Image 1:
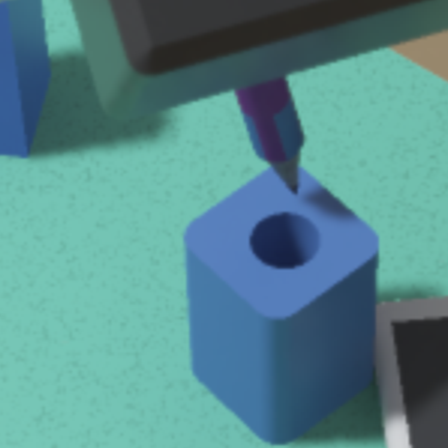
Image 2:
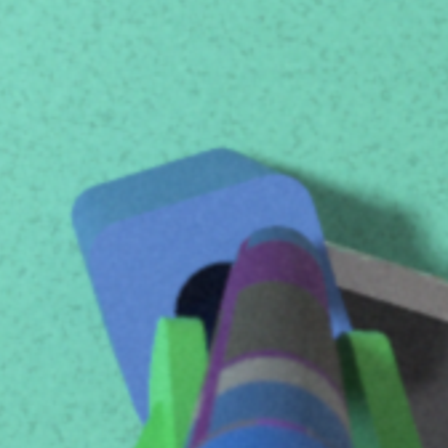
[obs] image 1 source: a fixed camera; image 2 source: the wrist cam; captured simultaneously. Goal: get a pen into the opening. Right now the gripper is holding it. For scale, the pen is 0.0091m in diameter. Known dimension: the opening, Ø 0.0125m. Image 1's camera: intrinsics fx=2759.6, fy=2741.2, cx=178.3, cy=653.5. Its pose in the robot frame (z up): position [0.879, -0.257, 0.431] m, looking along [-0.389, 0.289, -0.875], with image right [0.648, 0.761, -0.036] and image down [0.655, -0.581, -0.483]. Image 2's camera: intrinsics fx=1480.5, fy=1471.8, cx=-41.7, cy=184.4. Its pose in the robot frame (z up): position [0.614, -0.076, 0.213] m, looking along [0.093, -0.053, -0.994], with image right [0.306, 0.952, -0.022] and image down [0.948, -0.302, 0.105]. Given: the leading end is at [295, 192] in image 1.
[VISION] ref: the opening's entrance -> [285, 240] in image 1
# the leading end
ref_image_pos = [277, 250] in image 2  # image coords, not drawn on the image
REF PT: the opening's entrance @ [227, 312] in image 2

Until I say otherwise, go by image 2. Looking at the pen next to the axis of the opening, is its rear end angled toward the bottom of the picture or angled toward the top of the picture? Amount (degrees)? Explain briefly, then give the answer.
Leading end at [277, 250]
50 mm back along its center line: [274, 324]
If it were straight, that would be at [394, 339]
The difference has a component of 12.5 px toward the top of the picture
At about 11.84 px/mm, that's 12.5 / 11.84 = 1.1 mm
Its rear end leans asin(1.1 / 50) = 1° that way, so its leading end points toward the bottom of the picture
Answer: up, 1°

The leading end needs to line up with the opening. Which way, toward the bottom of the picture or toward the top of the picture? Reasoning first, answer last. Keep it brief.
Leading end at [277, 250], opening at [227, 312]
Gap along the axis ≈ 1.7 mm
Pushed straight in, it lands at [275, 247]
Its miss has a component of 65.2 px toward the top of the picture
Scale that way ≈ 8.37 px/mm
Offset = 65.2 / 8.37 = 7.8 mm
Answer: down

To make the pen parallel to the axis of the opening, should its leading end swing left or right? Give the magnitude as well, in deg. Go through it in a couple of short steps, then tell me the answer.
Leading end at [277, 250]
50 mm back along its center line: [274, 324]
If it were straight, that would be at [394, 339]
The difference has a component of 117.6 px left
At about 12.17 px/mm, that's 117.6 / 12.17 = 9.7 mm
Its rear end leans asin(9.7 / 50) = 11° that way, so its leading end points right
Answer: left, 11°
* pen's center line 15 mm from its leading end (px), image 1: [279, 143]
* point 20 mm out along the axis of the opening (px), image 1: [284, 168]
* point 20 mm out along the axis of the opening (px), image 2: [257, 349]
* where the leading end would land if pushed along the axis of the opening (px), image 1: [295, 198]
